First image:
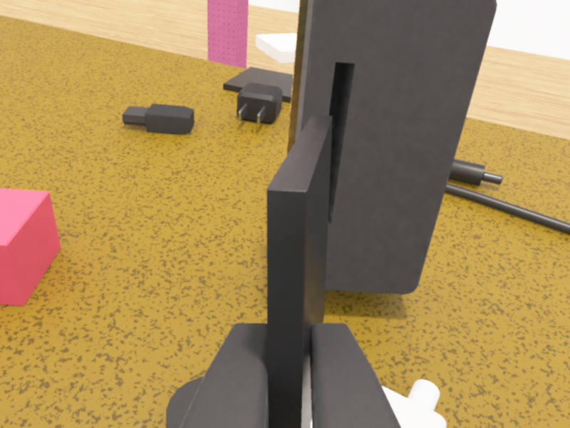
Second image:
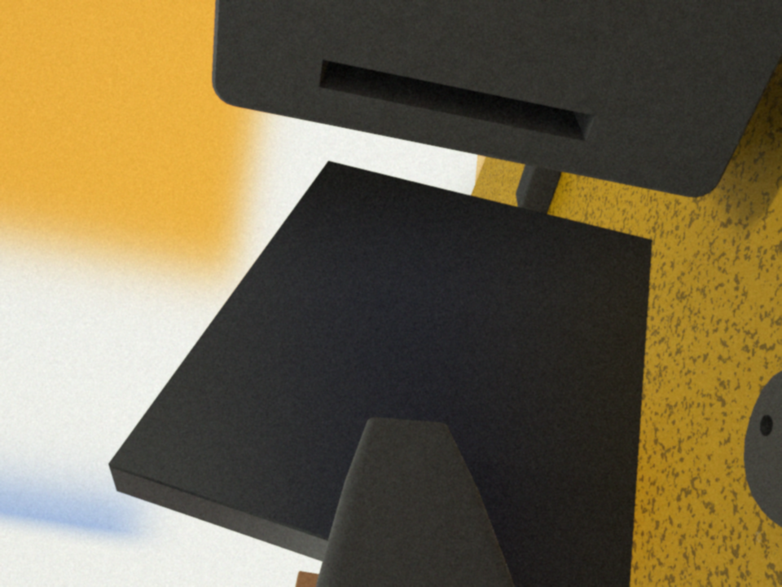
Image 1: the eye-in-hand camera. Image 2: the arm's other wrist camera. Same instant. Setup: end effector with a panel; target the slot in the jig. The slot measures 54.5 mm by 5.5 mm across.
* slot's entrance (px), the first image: (333, 150)
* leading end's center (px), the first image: (318, 220)
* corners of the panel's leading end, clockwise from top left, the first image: (311, 115), (332, 115), (324, 312), (306, 311)
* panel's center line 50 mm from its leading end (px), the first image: (296, 321)
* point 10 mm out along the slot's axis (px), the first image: (335, 165)
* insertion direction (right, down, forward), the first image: [0.00, -0.54, 0.84]
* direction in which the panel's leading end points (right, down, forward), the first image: [0.14, -0.32, 0.94]
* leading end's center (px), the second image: (481, 210)
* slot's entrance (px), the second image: (457, 101)
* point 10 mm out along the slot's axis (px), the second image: (458, 120)
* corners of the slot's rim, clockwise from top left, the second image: (322, 59), (595, 115), (586, 141), (318, 87)
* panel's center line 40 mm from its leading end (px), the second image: (415, 384)
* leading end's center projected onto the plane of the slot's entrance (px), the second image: (473, 133)
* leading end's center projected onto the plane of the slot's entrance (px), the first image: (313, 163)
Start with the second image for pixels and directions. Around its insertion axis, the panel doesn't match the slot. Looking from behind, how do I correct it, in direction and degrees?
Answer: Clockwise by 5°
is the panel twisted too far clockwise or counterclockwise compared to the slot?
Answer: counterclockwise
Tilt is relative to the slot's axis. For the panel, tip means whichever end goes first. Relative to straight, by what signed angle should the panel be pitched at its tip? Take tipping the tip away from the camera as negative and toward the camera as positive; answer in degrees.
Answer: -4°
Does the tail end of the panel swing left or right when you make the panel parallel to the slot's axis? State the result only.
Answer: right
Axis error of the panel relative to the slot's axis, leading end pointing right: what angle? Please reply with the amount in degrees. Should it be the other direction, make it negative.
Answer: 15
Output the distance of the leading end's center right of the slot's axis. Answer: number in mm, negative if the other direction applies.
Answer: 2.6
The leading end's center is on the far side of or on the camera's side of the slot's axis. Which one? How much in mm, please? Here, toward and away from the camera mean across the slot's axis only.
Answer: far side, 6.9 mm
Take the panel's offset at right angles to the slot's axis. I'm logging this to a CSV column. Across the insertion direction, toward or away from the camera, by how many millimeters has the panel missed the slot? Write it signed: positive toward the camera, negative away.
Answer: -6.9
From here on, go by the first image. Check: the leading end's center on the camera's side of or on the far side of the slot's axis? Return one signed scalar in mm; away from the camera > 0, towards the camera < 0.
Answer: 3.3
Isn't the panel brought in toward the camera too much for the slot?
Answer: No
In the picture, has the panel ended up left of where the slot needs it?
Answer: Yes
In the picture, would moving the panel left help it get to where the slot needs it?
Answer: No
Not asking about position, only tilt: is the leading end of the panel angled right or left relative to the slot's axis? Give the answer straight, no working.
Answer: right
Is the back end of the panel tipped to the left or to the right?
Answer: left
